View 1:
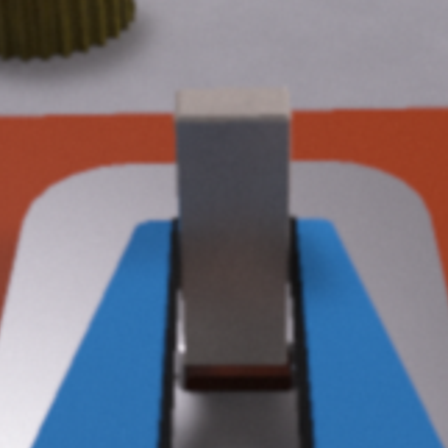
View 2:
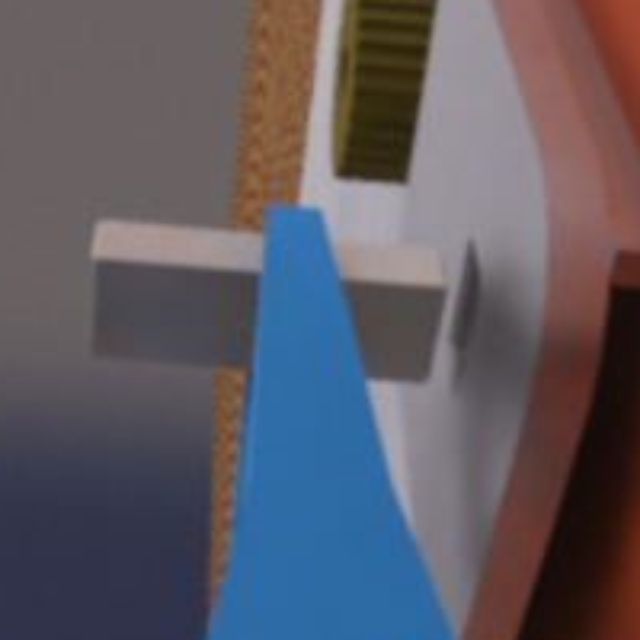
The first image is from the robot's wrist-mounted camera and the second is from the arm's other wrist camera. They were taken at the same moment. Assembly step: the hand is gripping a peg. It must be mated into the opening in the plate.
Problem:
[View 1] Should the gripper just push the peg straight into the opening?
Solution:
Yes. It's lined up and straight, so push it straight in.
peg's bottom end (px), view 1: (235, 348)
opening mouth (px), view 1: (238, 366)
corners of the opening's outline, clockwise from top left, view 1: (184, 345), (293, 344), (295, 387), (182, 389)
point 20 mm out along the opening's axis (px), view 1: (237, 215)
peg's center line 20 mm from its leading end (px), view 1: (233, 194)
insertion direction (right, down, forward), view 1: [0.06, 0.86, 0.51]
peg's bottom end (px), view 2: (436, 317)
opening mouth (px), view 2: (463, 317)
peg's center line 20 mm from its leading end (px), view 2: (212, 298)
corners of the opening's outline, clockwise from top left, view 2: (470, 238), (480, 285), (455, 395), (447, 345)
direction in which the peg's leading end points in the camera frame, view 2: [1.00, 0.09, -0.02]
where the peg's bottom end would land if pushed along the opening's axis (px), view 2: (462, 319)
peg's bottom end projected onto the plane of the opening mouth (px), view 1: (235, 365)
